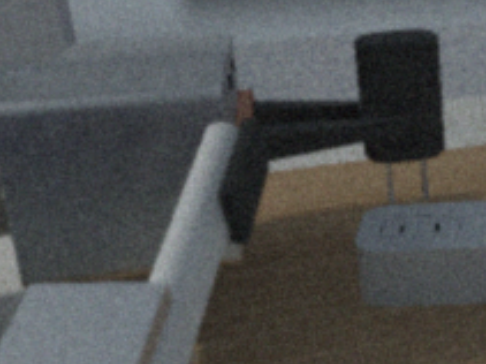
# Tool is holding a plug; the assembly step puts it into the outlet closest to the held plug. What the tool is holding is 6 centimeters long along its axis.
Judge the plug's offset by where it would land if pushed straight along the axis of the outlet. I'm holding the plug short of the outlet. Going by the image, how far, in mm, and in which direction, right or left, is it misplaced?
3.2 mm, left
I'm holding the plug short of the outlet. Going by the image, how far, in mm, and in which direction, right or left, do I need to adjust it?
3.2 mm, right
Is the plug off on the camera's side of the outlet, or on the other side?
the other side
